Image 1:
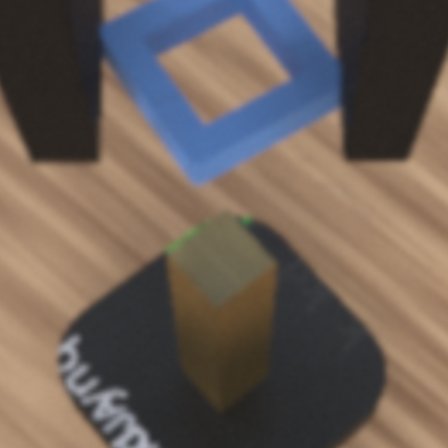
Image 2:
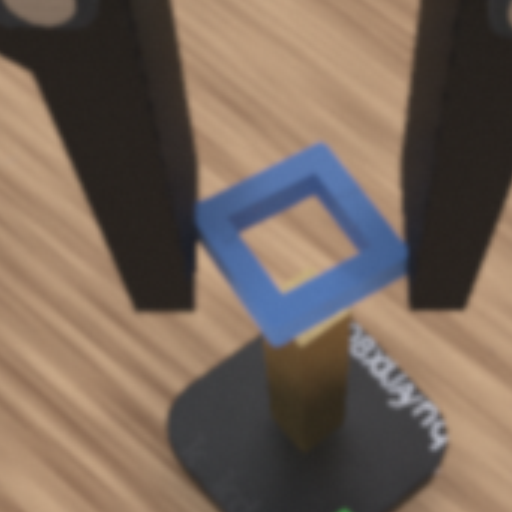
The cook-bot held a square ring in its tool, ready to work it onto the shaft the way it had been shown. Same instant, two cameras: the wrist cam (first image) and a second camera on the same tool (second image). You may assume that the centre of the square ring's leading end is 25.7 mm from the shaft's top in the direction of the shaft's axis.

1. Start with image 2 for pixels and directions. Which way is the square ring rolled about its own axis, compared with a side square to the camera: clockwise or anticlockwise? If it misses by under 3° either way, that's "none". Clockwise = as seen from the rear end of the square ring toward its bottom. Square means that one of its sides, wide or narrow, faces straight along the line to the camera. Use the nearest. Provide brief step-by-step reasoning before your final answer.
Across its bottom, its midline runs from [231, 289] to [365, 218]
Square to the camera, that would run from [219, 253] to [378, 252]
So it's rolled about 31° anticlockwise
So: Anticlockwise
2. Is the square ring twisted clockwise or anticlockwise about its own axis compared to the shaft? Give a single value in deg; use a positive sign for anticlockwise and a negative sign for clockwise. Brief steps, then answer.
Across its bottom, its midline runs from [231, 289] to [365, 218]
Matched to the shaft, that would run from [236, 296] to [359, 211]
So it's rolled about 7° clockwise
So: -7
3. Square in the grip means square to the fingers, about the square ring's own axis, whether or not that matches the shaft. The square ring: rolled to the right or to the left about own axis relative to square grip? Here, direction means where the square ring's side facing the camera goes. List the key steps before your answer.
Across its bottom, its midline runs from [231, 289] to [365, 218]
Square in the fingers, that would run from [219, 253] to [378, 252]
So it's rolled about 32° to the right
So: Right
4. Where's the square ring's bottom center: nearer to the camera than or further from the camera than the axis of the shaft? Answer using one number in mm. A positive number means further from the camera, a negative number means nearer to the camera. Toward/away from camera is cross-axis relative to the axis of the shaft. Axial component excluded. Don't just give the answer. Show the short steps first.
Image 2: bottom at [299, 253], shaft at [306, 305]
Image 1: bottom at [224, 79], shaft at [221, 257]
Let g be the gap along the axis, d the offset away from image 2's camera, and s the offset to the right in image 2
s ≈ -0.7 mm
In image 2 it looks 6.1 mm out along the axis: 0.5 g + 0.87 d = 6.1
In image 1 it looks 18.0 mm out along the axis: 0.42 g - 0.91 d + 0.01 s = 18.0
Solving: g = 25.9 mm, d = -7.9 mm
So: -7.9
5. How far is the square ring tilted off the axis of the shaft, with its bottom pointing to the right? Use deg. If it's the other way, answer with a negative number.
0
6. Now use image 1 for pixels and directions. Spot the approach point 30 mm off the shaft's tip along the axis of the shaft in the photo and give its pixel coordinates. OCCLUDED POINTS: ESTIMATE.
[218, 124]
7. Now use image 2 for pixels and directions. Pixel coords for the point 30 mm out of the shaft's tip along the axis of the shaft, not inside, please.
[304, 174]
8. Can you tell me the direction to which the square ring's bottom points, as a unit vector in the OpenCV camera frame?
[-0.09, 0.39, 0.92]
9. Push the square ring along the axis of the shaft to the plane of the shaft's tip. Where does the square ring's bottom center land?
[302, 355]
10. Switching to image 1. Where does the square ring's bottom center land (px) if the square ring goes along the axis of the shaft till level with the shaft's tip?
[226, 199]
